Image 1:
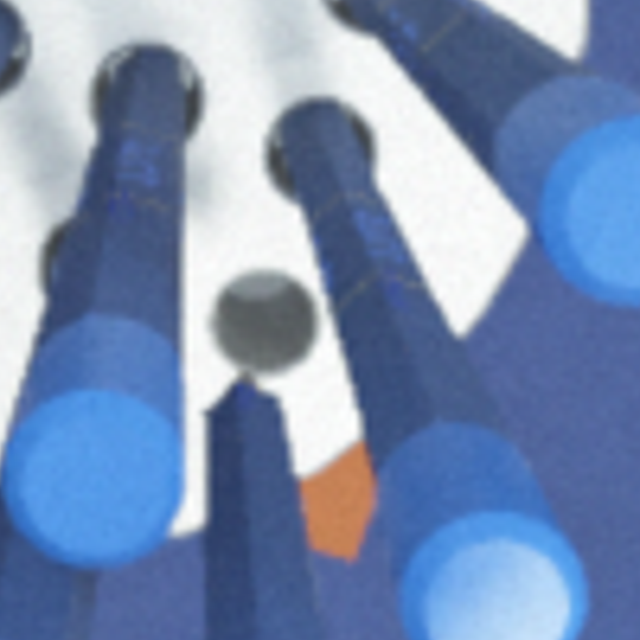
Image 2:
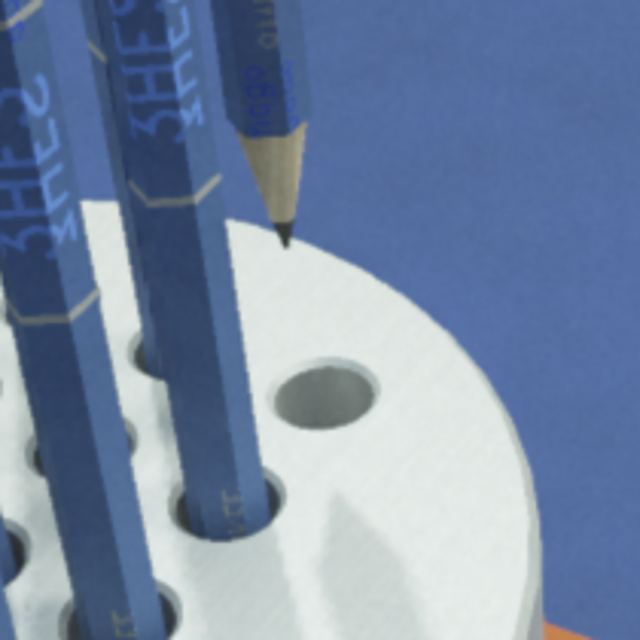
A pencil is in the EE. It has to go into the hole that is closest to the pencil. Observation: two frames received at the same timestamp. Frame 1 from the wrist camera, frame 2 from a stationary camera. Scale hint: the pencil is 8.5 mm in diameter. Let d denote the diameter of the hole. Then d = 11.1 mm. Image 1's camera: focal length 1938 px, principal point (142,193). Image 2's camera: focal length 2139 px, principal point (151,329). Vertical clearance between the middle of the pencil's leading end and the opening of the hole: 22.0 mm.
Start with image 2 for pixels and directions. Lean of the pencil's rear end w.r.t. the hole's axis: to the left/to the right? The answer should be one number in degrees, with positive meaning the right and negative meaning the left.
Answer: 0

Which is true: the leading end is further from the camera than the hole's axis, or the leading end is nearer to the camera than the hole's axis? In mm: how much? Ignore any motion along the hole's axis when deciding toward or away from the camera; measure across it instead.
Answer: Nearer, 2.6 mm

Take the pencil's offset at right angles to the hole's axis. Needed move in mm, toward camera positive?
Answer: -2.6 mm
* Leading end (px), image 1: (241,373)
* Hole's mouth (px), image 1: (264,323)
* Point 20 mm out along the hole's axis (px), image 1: (272,377)
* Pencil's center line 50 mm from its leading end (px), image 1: (261,577)
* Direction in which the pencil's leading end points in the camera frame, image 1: [0.02, -0.20, 0.98]
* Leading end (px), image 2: (286,247)
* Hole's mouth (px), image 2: (323,393)
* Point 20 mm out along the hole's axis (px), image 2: (305,246)
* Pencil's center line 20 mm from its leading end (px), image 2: (265,80)
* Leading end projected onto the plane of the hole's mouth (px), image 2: (307,410)
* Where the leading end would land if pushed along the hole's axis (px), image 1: (235,313)

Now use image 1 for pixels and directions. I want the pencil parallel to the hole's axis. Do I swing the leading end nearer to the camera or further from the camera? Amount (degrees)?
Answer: 0 degrees
